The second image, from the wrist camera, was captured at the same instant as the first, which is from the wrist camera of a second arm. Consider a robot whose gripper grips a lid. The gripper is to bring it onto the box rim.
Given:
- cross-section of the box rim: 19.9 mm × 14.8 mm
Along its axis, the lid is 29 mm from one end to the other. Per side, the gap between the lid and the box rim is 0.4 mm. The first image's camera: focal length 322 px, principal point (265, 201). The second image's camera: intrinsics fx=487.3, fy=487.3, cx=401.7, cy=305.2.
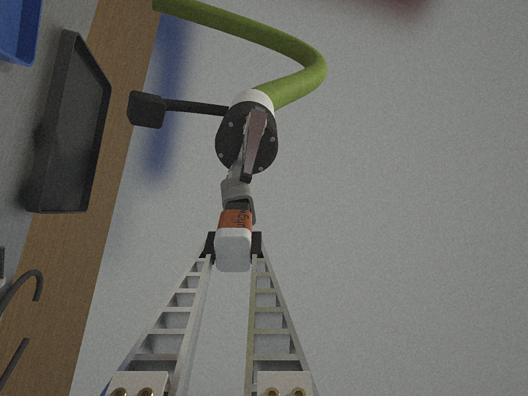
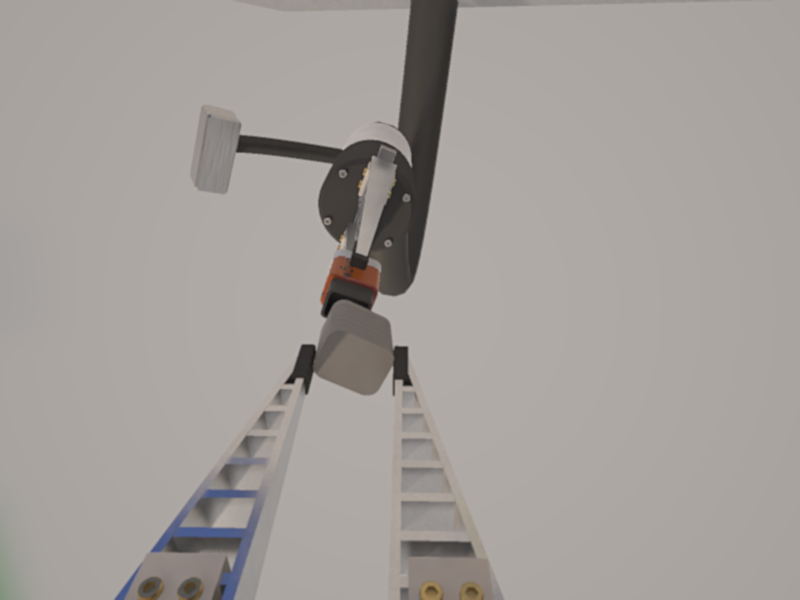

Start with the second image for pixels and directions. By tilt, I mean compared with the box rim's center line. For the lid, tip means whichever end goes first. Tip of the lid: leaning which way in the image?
Left
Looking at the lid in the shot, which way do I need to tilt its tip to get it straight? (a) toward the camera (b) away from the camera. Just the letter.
a
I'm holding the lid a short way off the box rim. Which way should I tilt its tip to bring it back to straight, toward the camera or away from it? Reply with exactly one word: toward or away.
toward
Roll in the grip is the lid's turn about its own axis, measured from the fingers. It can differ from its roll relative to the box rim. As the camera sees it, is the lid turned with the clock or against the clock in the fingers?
with
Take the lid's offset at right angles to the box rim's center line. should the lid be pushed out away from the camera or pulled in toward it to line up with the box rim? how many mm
pulled in toward the camera, 0.8 mm
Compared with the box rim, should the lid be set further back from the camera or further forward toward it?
Further forward
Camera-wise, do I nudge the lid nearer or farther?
nearer
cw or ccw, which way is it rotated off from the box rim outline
cw
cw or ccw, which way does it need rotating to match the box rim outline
ccw
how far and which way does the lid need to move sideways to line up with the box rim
5.5 mm left
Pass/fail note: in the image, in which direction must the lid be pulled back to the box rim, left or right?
Left
